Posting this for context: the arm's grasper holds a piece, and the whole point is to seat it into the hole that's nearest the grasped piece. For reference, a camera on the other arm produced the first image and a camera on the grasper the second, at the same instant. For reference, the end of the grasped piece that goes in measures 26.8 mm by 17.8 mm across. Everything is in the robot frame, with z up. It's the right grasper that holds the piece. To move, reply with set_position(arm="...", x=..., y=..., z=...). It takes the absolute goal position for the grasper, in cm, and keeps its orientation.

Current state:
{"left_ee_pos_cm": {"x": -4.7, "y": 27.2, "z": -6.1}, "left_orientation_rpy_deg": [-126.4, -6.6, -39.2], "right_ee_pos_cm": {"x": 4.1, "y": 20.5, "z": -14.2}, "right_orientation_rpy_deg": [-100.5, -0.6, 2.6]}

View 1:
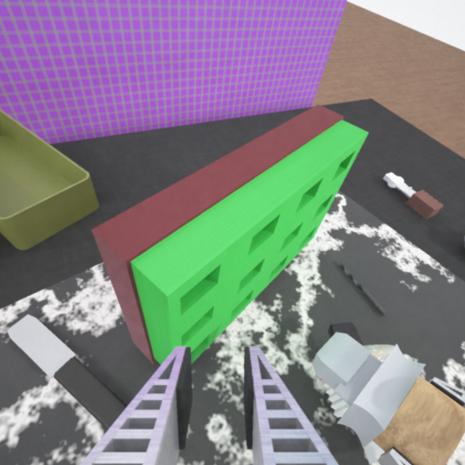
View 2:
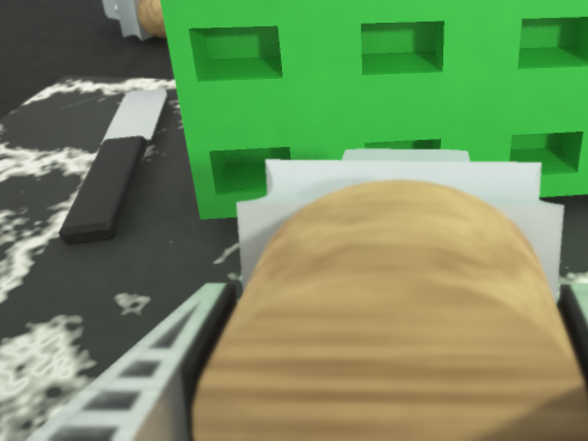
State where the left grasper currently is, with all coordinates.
{"x": -4.7, "y": 27.2, "z": -6.1}
